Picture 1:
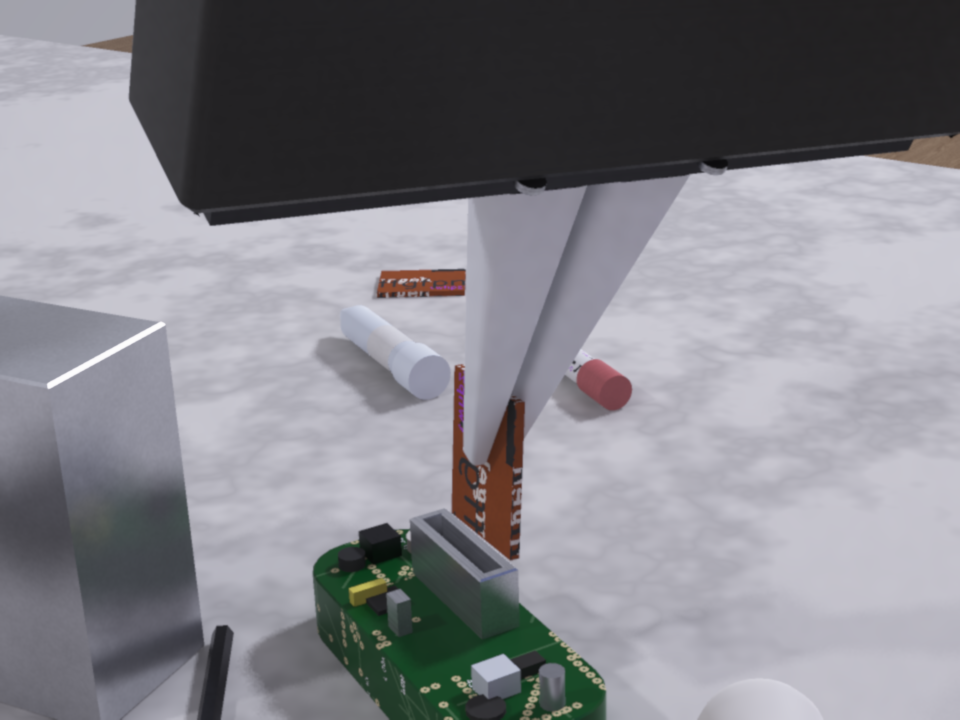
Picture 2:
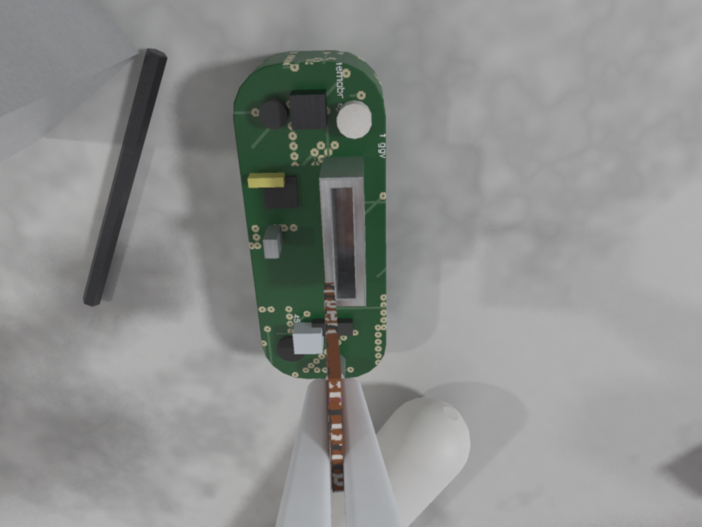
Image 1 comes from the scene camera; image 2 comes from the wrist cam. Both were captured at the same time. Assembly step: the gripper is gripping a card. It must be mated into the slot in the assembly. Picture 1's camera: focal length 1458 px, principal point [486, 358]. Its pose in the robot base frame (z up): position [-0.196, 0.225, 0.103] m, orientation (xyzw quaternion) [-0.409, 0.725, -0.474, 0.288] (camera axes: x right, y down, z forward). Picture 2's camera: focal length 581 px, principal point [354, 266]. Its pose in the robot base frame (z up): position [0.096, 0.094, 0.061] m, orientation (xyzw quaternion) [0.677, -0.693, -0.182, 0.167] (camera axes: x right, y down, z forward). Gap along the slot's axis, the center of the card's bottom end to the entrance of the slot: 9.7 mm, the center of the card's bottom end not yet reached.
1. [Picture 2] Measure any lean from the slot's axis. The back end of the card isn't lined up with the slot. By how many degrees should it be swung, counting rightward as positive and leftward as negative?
-5°
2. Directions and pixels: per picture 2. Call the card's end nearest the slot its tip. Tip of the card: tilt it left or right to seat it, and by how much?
Right by 5°
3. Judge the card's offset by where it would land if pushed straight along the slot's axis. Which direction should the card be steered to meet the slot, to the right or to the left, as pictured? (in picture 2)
It should be steered to the right.
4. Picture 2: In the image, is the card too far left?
Yes
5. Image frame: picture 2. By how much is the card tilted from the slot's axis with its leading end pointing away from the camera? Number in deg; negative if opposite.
3
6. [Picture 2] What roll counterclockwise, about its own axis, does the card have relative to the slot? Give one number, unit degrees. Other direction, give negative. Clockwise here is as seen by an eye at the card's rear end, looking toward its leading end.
-1
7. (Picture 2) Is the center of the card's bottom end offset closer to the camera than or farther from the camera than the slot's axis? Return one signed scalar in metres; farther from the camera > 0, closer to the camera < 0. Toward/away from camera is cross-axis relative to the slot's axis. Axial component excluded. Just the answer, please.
0.0155
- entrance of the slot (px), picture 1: [462, 542]
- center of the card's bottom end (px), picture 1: [484, 535]
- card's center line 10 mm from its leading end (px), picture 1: [485, 489]
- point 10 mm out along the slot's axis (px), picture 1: [460, 499]
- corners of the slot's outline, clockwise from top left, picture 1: [423, 519], [441, 513], [503, 566], [484, 572]
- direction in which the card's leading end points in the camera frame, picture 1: [-0.03, 0.95, 0.32]
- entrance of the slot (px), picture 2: [343, 246]
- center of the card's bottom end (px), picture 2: [330, 332]
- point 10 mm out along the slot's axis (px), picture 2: [342, 269]
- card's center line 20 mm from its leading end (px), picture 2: [333, 392]
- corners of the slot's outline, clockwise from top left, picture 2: [330, 188], [352, 188], [355, 299], [336, 299]
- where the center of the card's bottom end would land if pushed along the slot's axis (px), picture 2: [332, 307]
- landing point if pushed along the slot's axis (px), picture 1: [485, 578]
